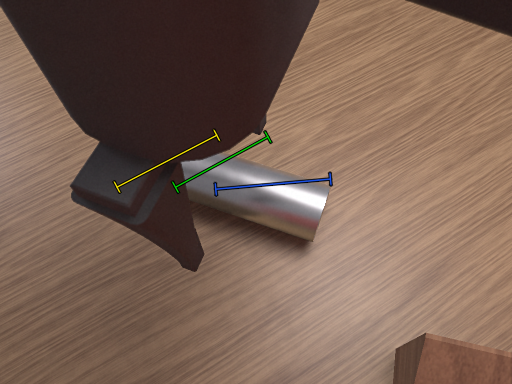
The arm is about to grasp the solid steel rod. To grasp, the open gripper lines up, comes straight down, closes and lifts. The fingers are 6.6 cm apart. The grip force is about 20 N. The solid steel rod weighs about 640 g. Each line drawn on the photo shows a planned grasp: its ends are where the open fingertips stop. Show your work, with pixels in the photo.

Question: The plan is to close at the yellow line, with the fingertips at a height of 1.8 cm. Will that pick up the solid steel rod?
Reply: Open fingertips: (117, 187) and (216, 135)
Way in: clear.
The fingers overlap it by 1.5 cm from their tips.
They meet a corner or a slope.
That's too steep for friction to hold.
Answer: No
